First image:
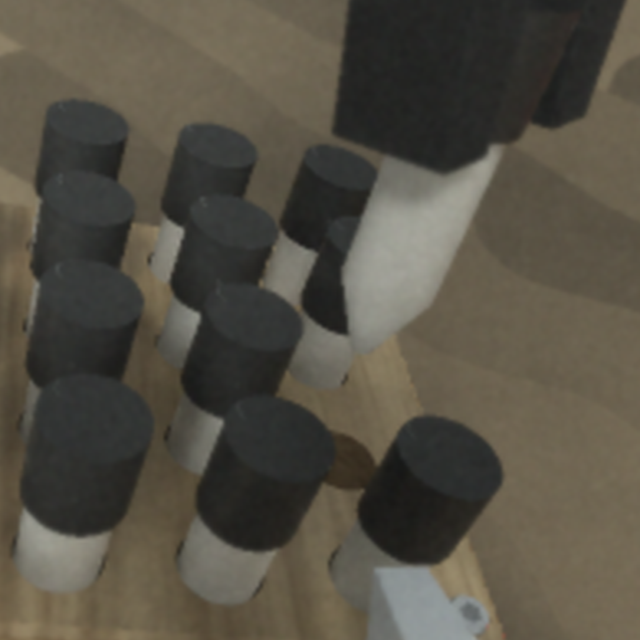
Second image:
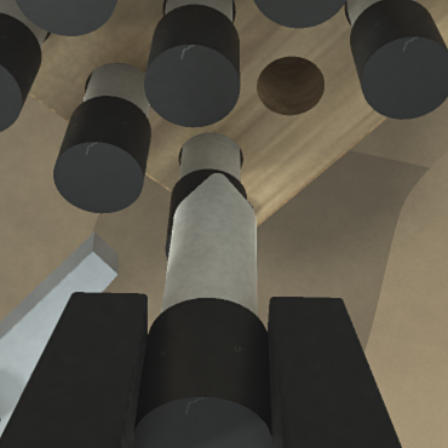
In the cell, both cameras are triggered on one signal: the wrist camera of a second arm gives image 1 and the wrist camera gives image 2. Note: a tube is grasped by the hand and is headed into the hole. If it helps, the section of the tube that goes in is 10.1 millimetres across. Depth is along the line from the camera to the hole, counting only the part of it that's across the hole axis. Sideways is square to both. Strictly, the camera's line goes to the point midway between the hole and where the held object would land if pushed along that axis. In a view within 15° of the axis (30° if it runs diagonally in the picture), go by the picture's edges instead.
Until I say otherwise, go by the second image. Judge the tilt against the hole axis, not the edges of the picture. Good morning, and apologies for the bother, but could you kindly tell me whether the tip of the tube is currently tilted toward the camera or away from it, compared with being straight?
Away
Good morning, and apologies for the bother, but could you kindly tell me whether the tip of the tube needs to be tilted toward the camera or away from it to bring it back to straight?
Toward
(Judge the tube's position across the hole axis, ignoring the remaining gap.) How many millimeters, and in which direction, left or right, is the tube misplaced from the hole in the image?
11.2 mm, left
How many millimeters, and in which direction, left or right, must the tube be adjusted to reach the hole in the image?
11.2 mm, right
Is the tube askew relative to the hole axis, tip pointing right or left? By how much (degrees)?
Right, 1°
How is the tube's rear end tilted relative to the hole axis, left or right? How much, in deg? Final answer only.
Left, 1°
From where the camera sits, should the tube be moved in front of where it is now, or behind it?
behind
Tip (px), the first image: [361, 347]
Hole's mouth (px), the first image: [339, 459]
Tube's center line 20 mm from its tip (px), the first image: [425, 194]
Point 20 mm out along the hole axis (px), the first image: [396, 354]
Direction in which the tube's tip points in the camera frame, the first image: [-0.19, 0.73, 0.66]
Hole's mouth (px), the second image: [290, 86]
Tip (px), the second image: [217, 181]
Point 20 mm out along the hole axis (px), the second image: [299, 158]
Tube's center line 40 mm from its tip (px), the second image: [202, 437]
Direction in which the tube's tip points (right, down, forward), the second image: [-0.03, -0.51, 0.86]
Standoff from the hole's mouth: 26.1 mm
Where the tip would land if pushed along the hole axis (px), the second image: [220, 82]
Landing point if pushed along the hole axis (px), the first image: [287, 493]
